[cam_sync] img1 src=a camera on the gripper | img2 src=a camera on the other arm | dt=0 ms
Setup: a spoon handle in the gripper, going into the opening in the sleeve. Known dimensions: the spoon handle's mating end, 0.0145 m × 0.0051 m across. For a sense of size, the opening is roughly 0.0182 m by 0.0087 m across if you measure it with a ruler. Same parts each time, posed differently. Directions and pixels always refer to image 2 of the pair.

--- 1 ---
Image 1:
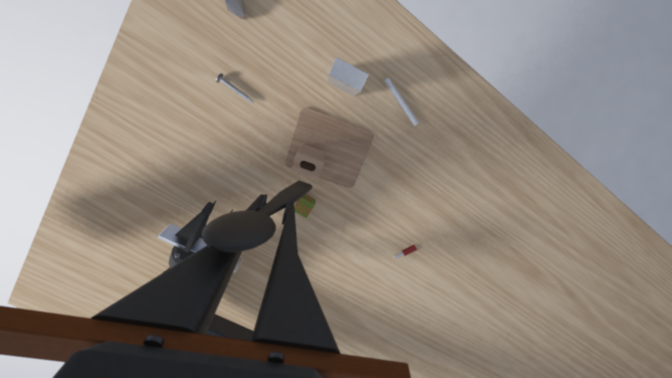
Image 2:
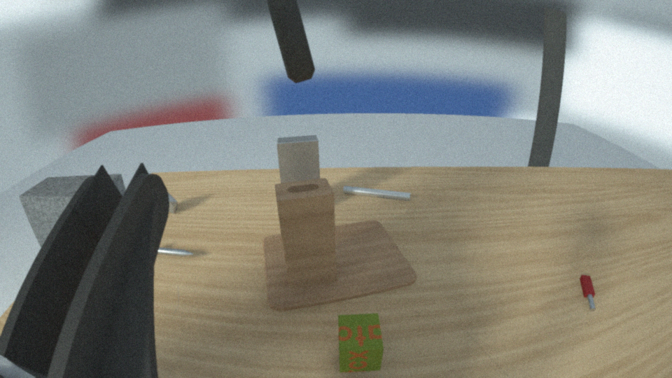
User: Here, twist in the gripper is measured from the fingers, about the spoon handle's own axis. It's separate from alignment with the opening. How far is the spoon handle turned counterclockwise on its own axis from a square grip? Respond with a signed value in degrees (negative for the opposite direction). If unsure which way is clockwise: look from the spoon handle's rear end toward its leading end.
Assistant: -2
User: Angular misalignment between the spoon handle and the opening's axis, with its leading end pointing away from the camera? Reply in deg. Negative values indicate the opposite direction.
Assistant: 1
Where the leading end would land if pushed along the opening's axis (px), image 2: (309, 189)

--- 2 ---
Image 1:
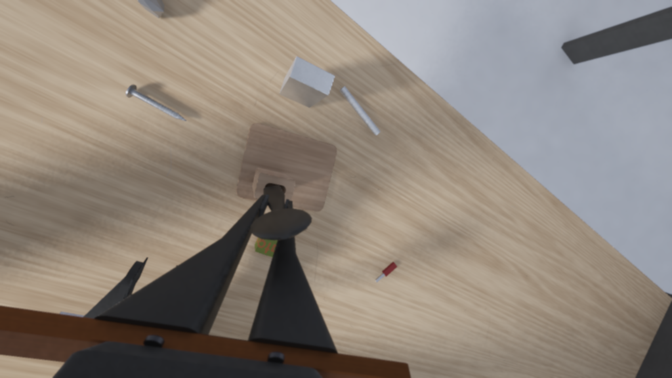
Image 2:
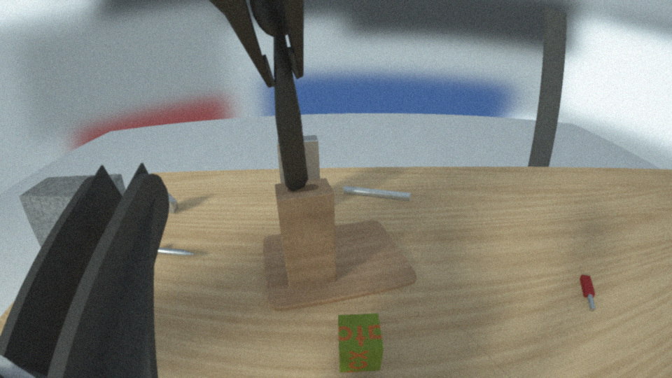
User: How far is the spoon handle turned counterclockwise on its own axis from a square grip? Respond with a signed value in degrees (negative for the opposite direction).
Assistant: 22
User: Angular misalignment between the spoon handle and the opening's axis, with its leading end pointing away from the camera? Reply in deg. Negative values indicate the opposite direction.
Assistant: 1
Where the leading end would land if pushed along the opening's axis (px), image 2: (297, 188)
